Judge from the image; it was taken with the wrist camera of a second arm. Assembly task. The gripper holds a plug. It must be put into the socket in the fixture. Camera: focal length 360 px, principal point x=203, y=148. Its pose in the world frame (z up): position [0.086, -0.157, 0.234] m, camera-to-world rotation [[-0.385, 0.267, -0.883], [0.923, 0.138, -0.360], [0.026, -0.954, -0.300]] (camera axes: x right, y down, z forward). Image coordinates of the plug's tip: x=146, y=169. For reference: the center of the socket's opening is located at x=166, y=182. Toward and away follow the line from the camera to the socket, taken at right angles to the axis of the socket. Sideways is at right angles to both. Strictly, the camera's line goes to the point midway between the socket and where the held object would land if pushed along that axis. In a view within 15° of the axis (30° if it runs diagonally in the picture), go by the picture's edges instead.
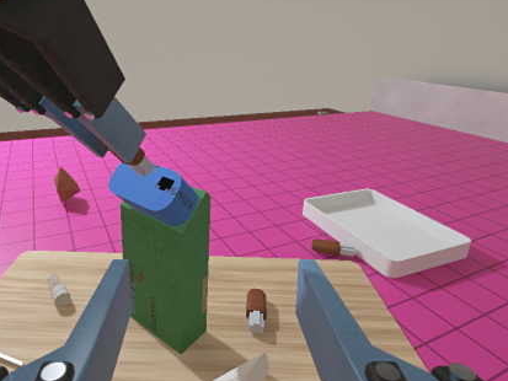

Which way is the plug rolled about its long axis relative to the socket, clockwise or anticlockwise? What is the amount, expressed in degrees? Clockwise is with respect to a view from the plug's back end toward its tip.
anticlockwise, 7°

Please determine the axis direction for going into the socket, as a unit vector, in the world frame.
[-0.65, 0.20, -0.73]

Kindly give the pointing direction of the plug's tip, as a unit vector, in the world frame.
[-0.65, 0.20, -0.73]

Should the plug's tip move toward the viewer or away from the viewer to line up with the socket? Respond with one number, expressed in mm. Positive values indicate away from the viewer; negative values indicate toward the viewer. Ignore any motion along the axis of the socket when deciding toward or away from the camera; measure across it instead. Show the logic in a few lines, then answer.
Tip at x=146, y=169, socket at x=166, y=182
Gap along the axis ≈ 11.9 mm
Pushed straight in, it lands at x=155, y=178
Its miss has a component of 10.8 px away from the viewer
Scale that way ≈ 1.05 px/mm
Offset = 10.8 / 1.05 = 10.3 mm
Answer: -10.3

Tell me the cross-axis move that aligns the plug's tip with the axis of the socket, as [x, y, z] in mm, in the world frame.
[3.3, 10.1, -0.2]

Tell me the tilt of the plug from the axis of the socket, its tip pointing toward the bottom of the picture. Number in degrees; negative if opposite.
0

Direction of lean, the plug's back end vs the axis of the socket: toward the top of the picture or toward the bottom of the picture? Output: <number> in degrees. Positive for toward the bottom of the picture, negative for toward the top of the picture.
0

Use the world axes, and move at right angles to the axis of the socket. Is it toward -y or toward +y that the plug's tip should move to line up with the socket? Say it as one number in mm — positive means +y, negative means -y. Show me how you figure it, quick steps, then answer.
Move toward the bottom of the picture ≈ -2.8 mm, along [0.58, -0.48, -0.65]
Move away from the viewer ≈ -10.3 mm, along [-0.48, -0.85, 0.20]
y: -2.8 × -0.48 + -10.3 × -0.85 = 10.1 mm
Answer: +10.1
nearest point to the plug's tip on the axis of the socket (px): x=157, y=173
